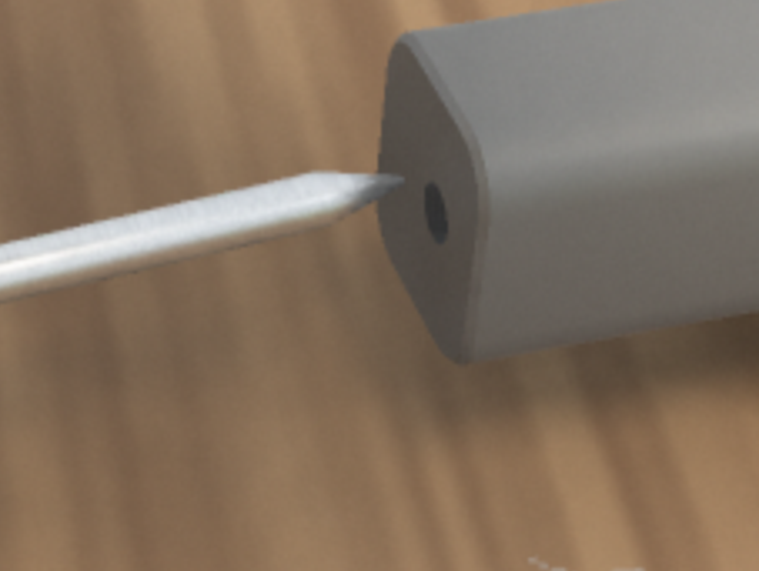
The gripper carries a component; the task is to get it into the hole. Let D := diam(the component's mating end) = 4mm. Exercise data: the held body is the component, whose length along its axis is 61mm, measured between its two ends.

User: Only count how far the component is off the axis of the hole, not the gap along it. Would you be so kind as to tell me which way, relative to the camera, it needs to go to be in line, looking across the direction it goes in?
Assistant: Toward the camera
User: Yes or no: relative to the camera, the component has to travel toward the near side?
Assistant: Yes
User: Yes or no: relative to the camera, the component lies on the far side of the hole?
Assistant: Yes
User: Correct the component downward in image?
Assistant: Yes
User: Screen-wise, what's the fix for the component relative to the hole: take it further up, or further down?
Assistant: Take it further down on the screen.
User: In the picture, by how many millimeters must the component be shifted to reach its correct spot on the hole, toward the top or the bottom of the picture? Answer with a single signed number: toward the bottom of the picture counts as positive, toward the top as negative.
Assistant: +2.7 mm
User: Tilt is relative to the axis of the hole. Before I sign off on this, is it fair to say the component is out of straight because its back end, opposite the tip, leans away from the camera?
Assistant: Yes
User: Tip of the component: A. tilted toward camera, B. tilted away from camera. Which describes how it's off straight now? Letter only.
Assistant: A
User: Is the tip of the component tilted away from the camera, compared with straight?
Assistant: No
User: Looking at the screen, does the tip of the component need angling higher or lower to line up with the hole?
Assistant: Lower
